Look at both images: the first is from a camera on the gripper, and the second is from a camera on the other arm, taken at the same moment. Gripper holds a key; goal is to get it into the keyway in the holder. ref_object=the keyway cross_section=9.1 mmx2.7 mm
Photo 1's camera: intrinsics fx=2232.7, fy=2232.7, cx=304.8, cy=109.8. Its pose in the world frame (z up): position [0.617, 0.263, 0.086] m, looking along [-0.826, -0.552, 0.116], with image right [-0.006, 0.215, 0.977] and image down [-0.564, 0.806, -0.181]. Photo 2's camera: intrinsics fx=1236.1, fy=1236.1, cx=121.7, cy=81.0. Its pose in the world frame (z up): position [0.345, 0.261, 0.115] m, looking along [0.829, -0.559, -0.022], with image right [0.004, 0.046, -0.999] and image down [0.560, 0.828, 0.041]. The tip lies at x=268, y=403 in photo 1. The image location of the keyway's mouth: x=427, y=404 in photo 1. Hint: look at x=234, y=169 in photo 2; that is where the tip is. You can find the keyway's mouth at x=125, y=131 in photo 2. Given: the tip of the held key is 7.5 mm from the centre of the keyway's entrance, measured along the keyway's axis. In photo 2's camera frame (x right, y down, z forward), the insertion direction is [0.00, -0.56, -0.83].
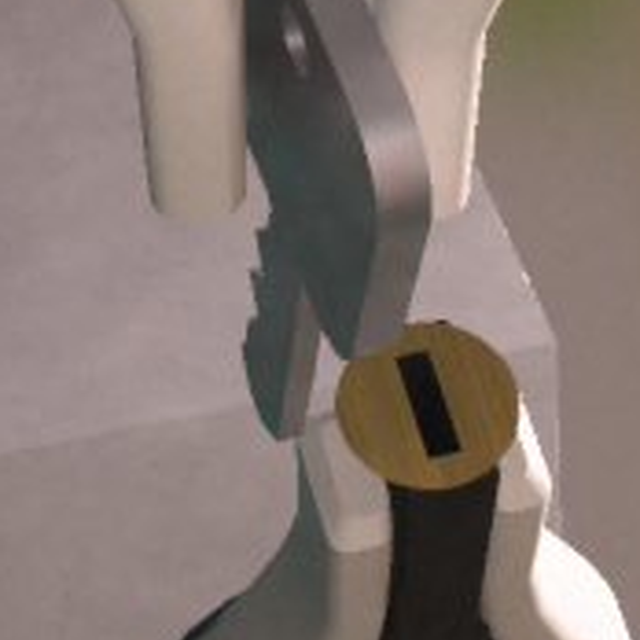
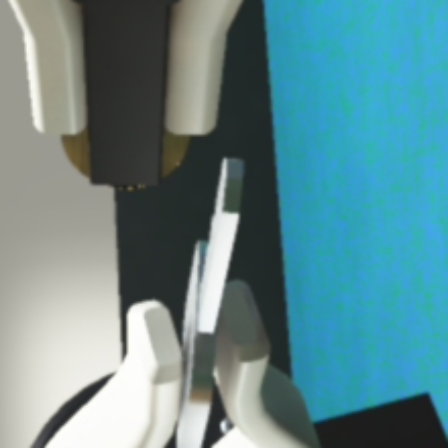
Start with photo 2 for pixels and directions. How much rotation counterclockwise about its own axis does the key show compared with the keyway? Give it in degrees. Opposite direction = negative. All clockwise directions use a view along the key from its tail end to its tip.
5
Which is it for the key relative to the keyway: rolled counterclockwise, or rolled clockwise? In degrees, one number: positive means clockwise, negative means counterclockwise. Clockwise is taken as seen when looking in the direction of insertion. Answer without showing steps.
-5
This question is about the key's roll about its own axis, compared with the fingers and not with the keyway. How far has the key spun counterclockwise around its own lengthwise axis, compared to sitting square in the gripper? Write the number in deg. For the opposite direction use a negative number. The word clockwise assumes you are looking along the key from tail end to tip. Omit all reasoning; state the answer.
20
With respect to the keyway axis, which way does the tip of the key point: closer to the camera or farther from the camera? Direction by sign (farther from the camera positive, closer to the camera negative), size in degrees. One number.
6
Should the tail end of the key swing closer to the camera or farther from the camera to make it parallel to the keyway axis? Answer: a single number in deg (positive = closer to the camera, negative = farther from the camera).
-6
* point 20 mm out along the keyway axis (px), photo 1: x=440, y=273
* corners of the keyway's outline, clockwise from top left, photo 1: x=394, y=357, x=427, y=349, x=462, y=451, x=428, y=459
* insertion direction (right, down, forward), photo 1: [0.00, 0.56, 0.83]
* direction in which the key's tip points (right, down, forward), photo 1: [-0.07, 0.50, 0.86]
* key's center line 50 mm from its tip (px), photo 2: x=194, y=365
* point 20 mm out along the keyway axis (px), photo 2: x=124, y=216
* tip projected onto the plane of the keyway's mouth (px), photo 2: x=239, y=135
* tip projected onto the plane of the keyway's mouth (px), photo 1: x=270, y=448
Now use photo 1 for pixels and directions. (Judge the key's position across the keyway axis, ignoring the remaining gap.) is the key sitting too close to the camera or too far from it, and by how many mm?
too close to the camera, 4.2 mm
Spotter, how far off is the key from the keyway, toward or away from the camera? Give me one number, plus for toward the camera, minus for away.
+4.2 mm
